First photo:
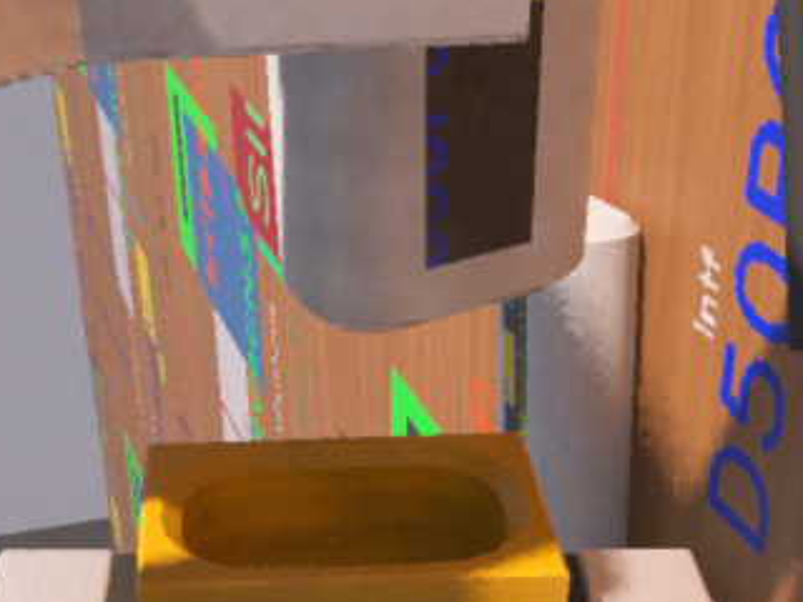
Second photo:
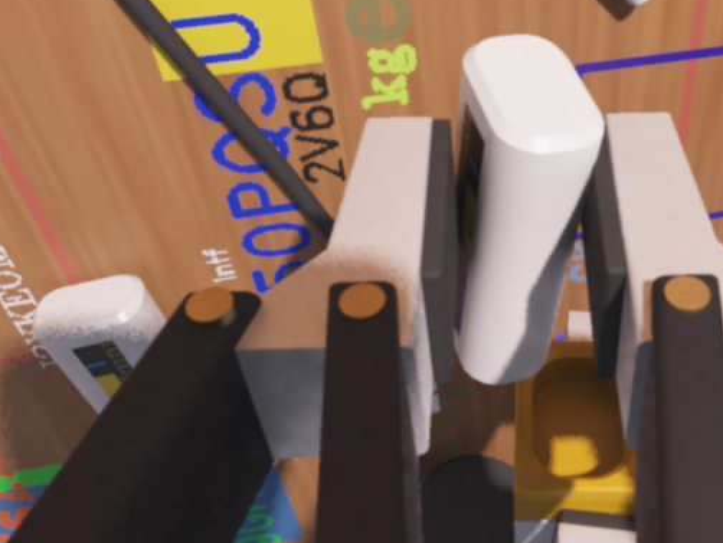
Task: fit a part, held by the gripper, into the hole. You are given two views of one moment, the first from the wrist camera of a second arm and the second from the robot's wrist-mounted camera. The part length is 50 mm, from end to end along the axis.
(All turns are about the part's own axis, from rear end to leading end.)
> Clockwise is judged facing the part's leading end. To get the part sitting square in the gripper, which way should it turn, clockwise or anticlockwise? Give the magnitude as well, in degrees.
anticlockwise, 18 degrees
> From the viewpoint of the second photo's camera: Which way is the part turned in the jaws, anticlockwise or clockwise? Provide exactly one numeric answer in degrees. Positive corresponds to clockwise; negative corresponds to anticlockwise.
-18
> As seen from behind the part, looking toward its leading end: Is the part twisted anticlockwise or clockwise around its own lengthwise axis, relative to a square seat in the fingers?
anticlockwise
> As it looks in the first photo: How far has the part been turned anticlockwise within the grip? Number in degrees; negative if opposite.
18
